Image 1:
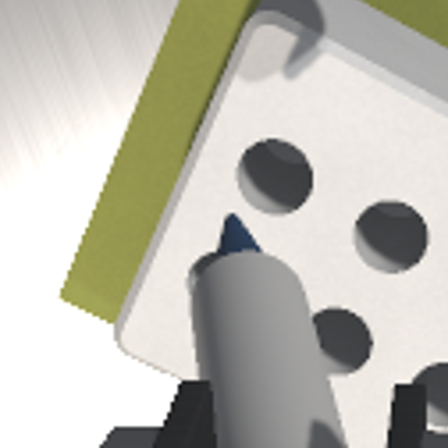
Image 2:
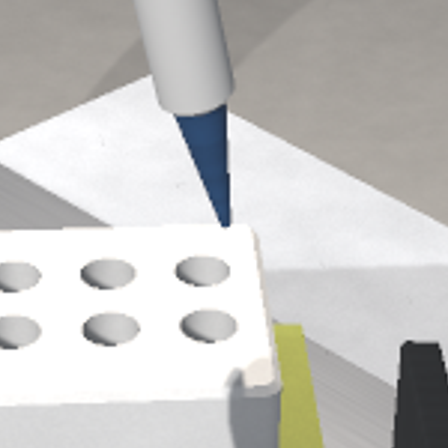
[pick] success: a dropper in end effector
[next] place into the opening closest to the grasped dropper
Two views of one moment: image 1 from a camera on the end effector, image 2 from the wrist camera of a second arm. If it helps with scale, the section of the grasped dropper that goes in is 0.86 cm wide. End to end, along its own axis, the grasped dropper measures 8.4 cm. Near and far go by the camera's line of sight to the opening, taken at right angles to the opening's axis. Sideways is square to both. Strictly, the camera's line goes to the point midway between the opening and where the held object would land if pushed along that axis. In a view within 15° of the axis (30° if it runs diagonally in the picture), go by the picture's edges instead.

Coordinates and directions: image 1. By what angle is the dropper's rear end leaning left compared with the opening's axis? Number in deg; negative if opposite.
-12

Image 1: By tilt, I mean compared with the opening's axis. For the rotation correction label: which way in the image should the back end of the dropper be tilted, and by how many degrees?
Left, 12°

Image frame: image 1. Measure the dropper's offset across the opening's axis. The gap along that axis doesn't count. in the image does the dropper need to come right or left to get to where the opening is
right

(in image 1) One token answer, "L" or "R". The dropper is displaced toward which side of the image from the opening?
L

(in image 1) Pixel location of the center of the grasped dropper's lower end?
[232, 220]

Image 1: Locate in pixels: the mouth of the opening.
[275, 177]

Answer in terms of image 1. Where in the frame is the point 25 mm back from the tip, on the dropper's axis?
[249, 309]

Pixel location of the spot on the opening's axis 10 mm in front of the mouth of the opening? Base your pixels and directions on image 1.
[264, 202]

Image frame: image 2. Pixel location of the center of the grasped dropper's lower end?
[226, 224]

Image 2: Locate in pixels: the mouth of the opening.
[208, 325]

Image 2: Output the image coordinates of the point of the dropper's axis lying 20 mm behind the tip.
[201, 116]

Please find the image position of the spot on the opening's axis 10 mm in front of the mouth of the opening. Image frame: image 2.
[209, 274]

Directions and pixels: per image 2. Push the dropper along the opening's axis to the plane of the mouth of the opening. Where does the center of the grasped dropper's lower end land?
[224, 322]

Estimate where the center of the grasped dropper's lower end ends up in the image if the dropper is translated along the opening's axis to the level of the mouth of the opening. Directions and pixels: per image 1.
[253, 173]

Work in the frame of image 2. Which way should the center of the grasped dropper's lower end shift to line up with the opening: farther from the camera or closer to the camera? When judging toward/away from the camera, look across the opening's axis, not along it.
closer

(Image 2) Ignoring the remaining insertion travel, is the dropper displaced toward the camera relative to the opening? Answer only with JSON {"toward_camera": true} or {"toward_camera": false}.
{"toward_camera": false}

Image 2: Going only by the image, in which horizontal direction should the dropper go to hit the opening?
Leftward
